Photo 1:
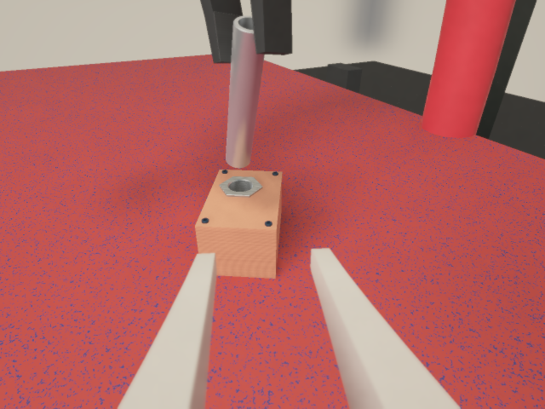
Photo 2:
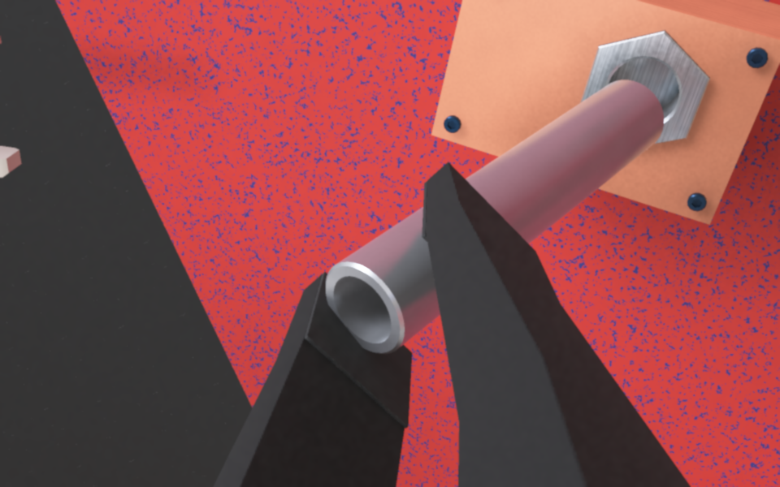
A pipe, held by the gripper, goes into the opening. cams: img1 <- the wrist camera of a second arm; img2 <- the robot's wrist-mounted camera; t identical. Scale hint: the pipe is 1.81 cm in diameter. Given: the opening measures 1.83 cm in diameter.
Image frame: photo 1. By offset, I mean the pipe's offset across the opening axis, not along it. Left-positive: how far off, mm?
1.1 mm
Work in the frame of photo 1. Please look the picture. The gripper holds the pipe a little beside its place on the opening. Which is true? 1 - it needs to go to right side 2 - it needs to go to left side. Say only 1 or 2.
1
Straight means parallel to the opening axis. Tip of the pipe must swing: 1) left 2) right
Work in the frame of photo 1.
2
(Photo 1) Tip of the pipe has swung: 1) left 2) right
1
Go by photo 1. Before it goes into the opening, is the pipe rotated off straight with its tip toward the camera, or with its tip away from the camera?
It's rotated with its tip away from the camera.
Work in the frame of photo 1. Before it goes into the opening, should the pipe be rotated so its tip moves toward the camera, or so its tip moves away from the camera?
It should be rotated so its tip moves toward the camera.
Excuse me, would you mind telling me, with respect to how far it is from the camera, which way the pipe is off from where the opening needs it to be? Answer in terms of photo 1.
Too near the camera
